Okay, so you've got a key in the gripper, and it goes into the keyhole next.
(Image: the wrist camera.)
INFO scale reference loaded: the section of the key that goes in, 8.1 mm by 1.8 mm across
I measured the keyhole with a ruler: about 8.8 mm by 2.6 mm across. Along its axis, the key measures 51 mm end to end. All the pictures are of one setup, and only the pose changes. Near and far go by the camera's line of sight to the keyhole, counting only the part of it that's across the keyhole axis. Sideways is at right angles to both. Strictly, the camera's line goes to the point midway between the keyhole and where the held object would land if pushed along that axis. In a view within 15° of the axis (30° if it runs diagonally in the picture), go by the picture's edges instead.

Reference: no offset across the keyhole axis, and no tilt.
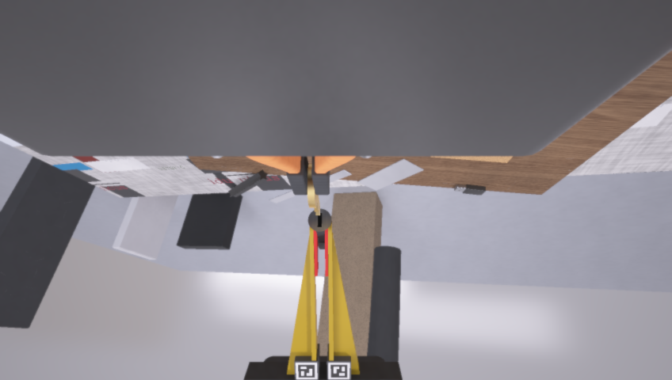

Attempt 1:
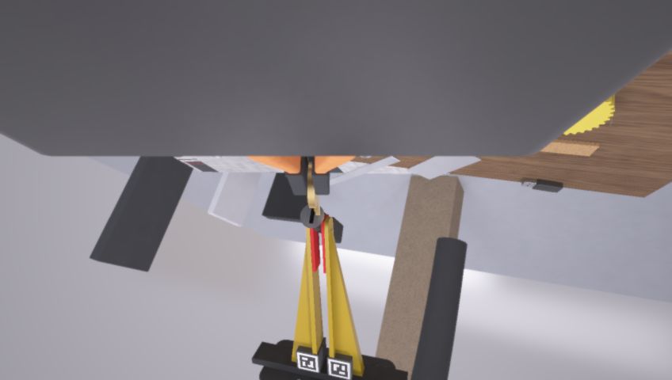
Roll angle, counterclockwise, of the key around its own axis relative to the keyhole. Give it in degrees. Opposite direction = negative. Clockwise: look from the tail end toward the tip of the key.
8
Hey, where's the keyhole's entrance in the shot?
x=312, y=215
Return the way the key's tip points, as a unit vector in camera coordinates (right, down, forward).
[0.00, 0.33, 0.94]

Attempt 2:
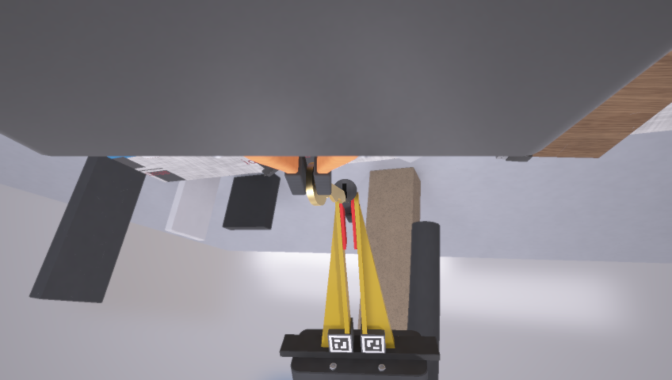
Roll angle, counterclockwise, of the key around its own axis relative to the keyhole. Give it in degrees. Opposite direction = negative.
0
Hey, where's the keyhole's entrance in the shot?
x=344, y=190
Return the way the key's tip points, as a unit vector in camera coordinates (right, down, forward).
[0.29, 0.17, 0.94]

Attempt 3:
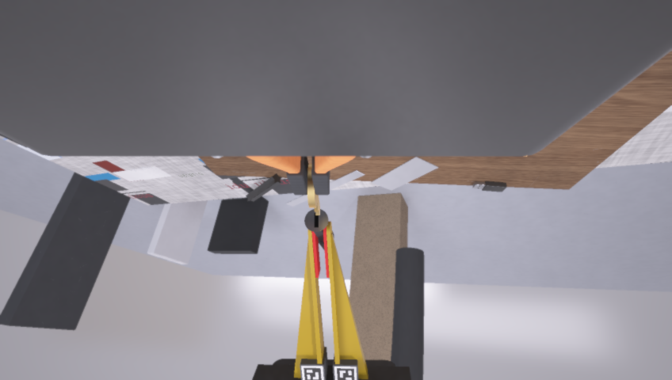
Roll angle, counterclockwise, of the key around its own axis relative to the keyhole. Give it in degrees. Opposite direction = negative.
0
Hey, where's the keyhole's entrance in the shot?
x=316, y=220
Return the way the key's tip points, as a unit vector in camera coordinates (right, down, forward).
[0.00, 0.33, 0.94]

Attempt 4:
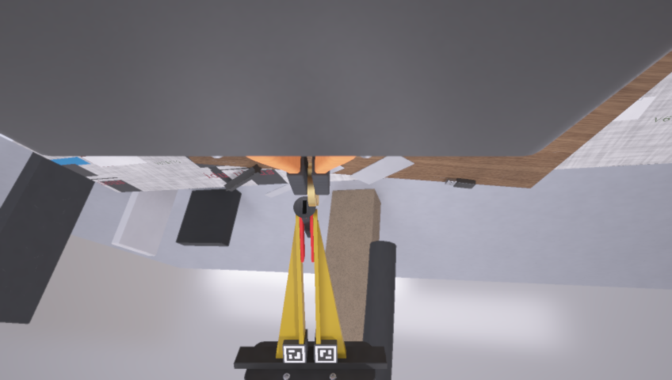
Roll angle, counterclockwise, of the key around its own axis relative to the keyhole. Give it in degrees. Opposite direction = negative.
0
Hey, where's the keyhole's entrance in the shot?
x=304, y=207
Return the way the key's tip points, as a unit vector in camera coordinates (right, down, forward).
[-0.01, 0.20, 0.98]
